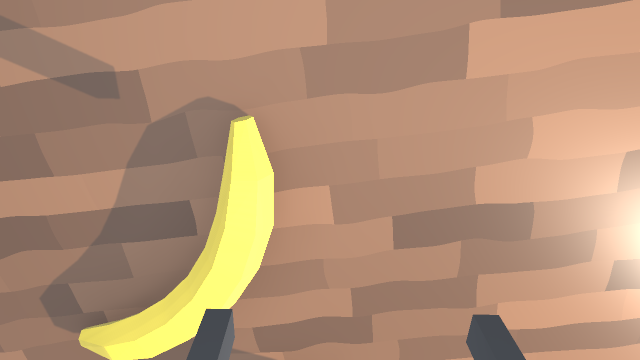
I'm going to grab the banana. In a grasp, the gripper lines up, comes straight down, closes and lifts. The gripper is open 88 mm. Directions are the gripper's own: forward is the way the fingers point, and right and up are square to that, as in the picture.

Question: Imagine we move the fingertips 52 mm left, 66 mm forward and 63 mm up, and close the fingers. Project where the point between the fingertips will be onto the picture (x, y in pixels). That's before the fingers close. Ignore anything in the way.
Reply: (238, 113)

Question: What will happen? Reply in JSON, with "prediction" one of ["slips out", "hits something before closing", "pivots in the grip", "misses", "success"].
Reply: {"prediction": "misses"}
